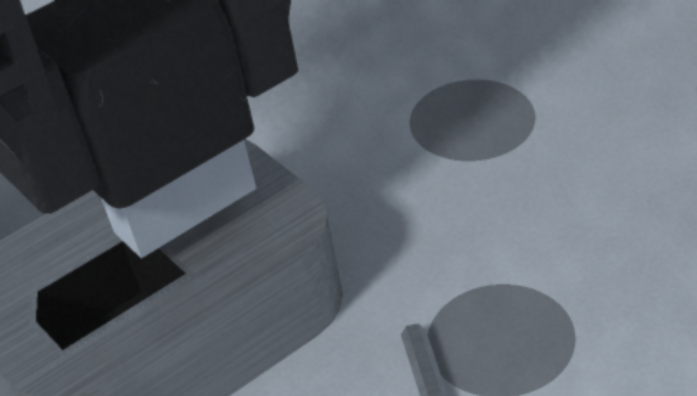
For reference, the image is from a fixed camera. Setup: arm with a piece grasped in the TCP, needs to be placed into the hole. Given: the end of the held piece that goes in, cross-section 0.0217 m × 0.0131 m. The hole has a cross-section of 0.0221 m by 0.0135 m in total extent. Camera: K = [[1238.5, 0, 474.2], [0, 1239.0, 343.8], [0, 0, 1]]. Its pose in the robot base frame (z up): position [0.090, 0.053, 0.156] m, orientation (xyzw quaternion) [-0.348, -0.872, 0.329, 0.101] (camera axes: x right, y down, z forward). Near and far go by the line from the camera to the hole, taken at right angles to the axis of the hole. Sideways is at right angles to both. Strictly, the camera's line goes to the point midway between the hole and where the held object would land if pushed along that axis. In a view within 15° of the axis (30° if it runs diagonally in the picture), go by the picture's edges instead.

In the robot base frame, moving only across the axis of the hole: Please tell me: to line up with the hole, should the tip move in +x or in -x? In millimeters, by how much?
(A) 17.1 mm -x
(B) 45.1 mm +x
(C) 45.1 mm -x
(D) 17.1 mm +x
D
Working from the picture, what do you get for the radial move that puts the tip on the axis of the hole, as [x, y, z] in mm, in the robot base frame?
[17.1, 3.1, 0.0]
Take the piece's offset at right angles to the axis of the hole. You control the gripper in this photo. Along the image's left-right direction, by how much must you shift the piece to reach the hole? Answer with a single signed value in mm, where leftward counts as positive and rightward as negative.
+15.2 mm
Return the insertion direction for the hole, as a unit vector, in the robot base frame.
[0.00, 0.00, -1.00]
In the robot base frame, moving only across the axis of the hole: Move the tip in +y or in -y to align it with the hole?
+y
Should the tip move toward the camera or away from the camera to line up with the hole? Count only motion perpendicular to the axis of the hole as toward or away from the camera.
Toward
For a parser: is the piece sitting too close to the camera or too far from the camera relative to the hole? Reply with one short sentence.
It is too far from the camera.
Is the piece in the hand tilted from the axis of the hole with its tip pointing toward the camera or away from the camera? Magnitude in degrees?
0°
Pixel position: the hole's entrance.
(102,288)
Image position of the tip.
(177,203)
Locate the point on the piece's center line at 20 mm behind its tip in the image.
(145,103)
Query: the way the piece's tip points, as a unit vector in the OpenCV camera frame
[0.05, 0.64, 0.76]
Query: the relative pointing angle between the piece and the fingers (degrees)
0
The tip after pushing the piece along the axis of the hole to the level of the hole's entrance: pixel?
(183,223)
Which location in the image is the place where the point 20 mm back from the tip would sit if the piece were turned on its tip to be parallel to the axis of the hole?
(145,103)
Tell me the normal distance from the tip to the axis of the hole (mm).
17.4
